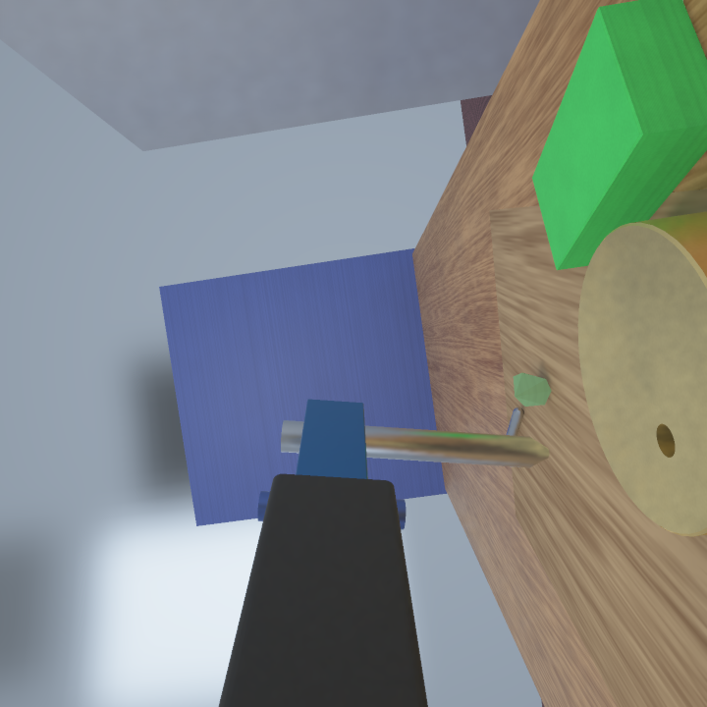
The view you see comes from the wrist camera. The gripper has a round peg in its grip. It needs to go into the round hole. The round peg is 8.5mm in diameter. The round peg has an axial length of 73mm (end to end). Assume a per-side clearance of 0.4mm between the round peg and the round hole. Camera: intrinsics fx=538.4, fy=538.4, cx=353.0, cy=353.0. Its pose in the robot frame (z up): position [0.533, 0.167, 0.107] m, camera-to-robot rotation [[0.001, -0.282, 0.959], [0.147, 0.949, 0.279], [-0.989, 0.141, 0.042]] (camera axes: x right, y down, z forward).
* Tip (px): (547, 453)
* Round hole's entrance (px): (665, 440)
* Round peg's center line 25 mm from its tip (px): (457, 447)
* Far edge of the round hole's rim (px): (657, 441)
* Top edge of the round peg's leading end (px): (547, 447)
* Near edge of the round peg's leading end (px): (549, 453)
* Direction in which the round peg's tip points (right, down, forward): [1.00, 0.07, 0.04]
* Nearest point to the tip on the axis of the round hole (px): (547, 456)
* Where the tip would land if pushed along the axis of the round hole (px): (665, 437)
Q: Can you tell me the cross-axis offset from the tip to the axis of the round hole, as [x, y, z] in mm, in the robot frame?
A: [-0.1, 0.9, 0.0]
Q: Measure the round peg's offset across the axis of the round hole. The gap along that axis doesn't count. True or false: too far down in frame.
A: False
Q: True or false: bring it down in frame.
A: True
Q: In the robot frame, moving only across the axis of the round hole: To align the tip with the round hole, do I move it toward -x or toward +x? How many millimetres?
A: 0 mm
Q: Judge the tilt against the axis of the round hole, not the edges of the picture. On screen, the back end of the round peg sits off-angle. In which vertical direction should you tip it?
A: Down
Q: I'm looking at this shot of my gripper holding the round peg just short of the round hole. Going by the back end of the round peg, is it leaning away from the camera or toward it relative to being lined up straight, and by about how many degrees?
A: Toward the camera, 7°
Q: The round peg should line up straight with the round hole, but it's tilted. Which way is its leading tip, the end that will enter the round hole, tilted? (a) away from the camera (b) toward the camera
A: a
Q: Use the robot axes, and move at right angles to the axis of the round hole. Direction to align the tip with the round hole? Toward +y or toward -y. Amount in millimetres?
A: 1 mm +y
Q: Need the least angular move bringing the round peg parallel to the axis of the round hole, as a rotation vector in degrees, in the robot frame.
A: [-13, 1, 0]
